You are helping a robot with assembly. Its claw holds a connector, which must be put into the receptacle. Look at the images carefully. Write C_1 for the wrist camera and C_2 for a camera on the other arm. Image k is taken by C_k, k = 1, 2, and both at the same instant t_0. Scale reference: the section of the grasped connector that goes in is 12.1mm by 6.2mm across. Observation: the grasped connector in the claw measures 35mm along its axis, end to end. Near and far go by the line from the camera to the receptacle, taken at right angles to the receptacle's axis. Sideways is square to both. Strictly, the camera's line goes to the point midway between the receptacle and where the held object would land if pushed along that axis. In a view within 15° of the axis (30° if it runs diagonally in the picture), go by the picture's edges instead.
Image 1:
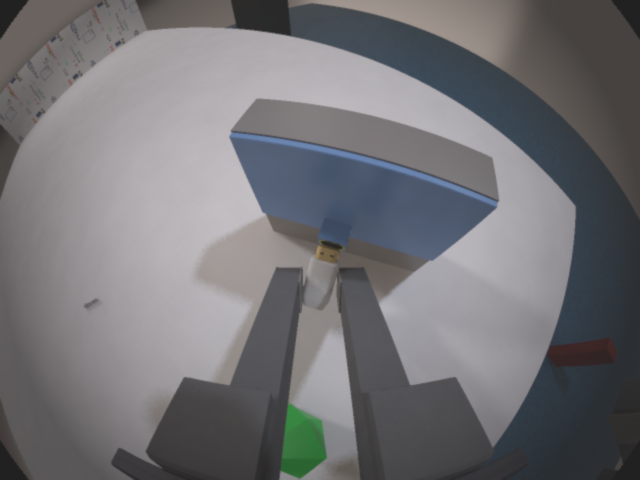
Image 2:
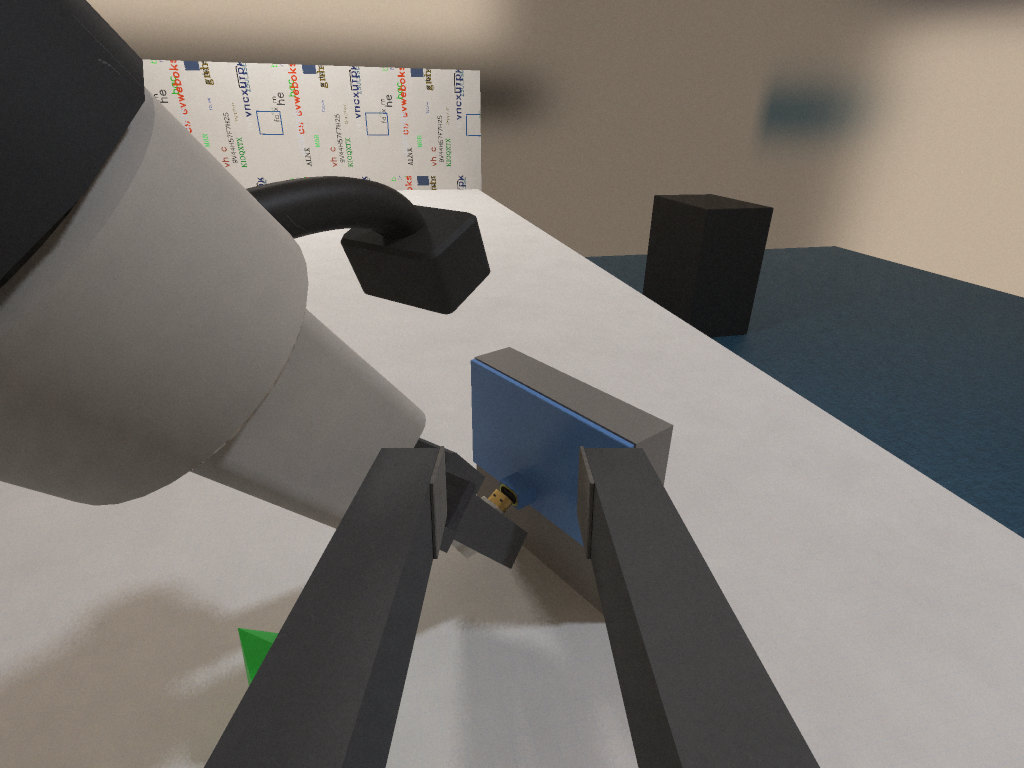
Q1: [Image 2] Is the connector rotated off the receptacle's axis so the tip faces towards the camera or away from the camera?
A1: Towards

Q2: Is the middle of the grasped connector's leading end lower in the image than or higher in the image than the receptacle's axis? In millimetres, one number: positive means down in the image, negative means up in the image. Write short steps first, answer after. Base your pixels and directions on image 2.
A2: Tip at (504, 495), receptacle at (508, 494)
Gap along the axis ≈ 1.7 mm
Pushed straight in, it lands at (507, 494)
Its miss has a component of 1.1 px up in the image
Scale that way ≈ 2.01 px/mm
Offset = 1.1 / 2.01 = 0.5 mm
Final answer: -0.5

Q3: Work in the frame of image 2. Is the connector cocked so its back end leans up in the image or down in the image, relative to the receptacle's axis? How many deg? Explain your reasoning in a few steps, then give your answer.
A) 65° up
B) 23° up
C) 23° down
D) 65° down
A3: Tip at (504, 495)
30 mm back along its center line: (464, 542)
If it were straight, that would be at (455, 519)
The difference has a component of 24.5 px down in the image
At about 2.11 px/mm, that's 24.5 / 2.11 = 11.6 mm
Its back end leans asin(11.6 / 30) = 23° that way, so its tip points up in the image
Final answer: C
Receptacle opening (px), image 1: (331, 245)
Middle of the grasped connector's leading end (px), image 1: (329, 247)
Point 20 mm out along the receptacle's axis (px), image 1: (320, 280)
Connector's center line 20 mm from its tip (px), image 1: (320, 281)
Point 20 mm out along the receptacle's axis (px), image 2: (476, 510)
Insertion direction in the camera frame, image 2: [0.78, -0.27, 0.57]
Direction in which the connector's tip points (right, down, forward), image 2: [0.66, -0.71, 0.25]
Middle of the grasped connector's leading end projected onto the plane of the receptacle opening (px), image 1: (330, 244)
